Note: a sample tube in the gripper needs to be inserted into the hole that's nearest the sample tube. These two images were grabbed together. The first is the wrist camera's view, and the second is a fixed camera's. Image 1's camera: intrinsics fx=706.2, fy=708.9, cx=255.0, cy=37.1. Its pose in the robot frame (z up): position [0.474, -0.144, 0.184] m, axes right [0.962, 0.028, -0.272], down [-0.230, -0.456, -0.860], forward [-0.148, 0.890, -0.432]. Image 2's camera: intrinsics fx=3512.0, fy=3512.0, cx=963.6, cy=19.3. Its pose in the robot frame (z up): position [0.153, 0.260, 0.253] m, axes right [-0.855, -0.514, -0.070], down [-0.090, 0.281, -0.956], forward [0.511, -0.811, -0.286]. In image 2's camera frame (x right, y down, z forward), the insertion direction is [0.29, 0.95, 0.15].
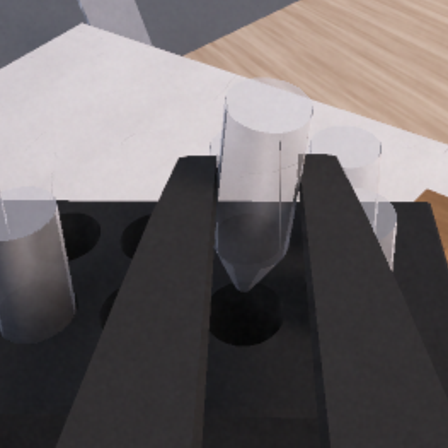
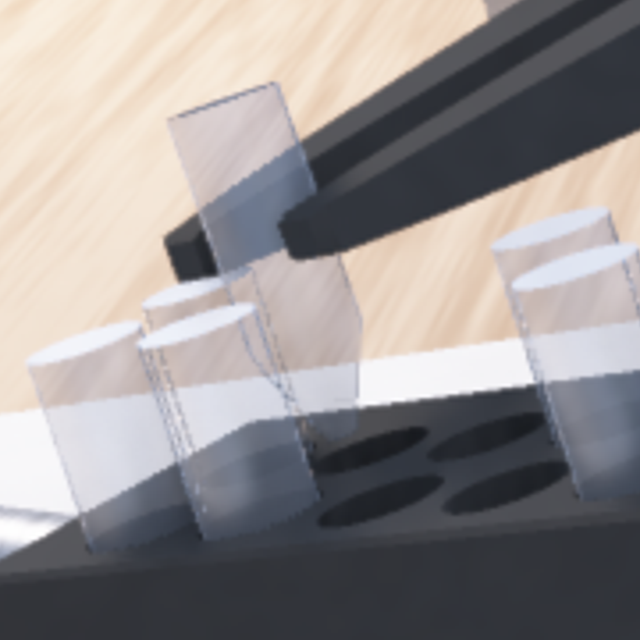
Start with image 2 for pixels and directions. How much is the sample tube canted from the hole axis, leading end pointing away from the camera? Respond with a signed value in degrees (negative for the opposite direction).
-9
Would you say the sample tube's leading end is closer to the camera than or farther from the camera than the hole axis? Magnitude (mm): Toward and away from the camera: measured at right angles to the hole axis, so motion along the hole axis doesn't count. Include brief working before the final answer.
Image 2: leading end at [342, 436], hole at [369, 450]
Image 1: leading end at [243, 283], hole at [244, 312]
Let g be the gap along the axis, d the offset away from image 2's camera, and s the offset to the right in image 2
s ≈ -2.7 mm
In image 2 it looks 2.8 mm out along the axis: 0.98 g + 0.21 d = 2.8
In image 1 it looks 5.2 mm out along the axis: 0.67 g - 0.55 d - 0.5 s = 5.2
Solving: g = 3.5 mm, d = -2.8 mm
Final answer: 2.8 mm closer
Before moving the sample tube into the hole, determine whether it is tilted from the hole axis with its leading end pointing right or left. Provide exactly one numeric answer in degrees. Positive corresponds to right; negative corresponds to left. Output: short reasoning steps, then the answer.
Leading end at [342, 436]
30 mm back along its center line: [261, 211]
If it were straight, that would be at [267, 212]
The difference has a component of 5.2 px left
At about 8.18 px/mm, that's 5.2 / 8.18 = 0.6 mm
Its tail end leans asin(0.6 / 30) = 1° that way, so its leading end points right
Final answer: 1
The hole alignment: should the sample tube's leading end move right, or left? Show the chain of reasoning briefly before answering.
Leading end at [342, 436], hole at [369, 450]
Gap along the axis ≈ 3.5 mm
Pushed straight in, it lands at [350, 462]
Its miss has a component of 21.5 px left
Scale that way ≈ 8.1 px/mm
Offset = 21.5 / 8.1 = 2.7 mm
Final answer: Right
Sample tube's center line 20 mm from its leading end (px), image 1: [253, 211]
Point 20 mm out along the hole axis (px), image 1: [241, 233]
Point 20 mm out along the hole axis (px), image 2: [320, 303]
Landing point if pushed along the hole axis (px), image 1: [244, 296]
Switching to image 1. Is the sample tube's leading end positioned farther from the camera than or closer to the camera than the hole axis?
Farther
